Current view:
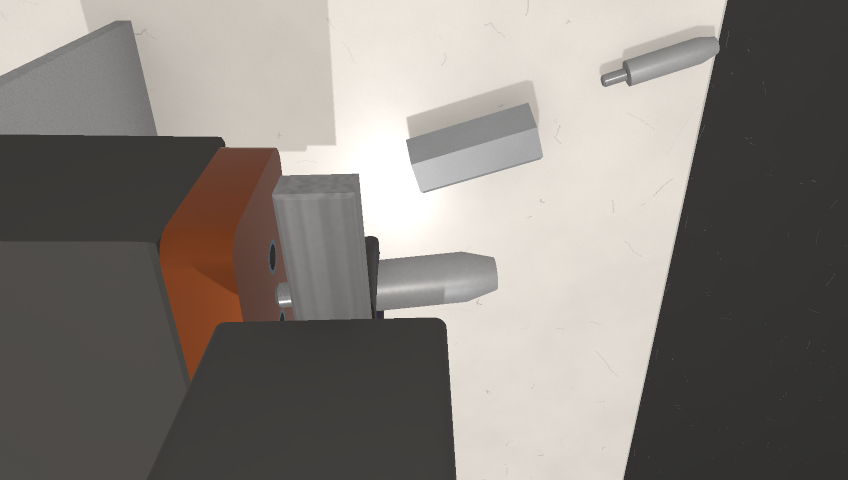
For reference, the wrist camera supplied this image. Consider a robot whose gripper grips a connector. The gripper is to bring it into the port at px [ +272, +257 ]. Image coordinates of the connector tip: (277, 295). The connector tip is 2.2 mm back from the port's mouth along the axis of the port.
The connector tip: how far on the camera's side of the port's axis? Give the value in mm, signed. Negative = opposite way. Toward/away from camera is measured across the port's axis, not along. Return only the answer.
4.8
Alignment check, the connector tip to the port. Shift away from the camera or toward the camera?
away
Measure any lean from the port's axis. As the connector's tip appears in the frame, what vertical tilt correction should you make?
Tip tilted up
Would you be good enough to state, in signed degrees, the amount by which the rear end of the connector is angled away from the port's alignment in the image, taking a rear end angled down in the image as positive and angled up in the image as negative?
-6°
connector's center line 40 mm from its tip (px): (455, 277)
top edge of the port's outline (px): (272, 244)
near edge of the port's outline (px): (269, 256)
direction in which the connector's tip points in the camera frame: [-0.99, 0.10, -0.02]
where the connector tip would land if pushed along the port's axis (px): (267, 295)
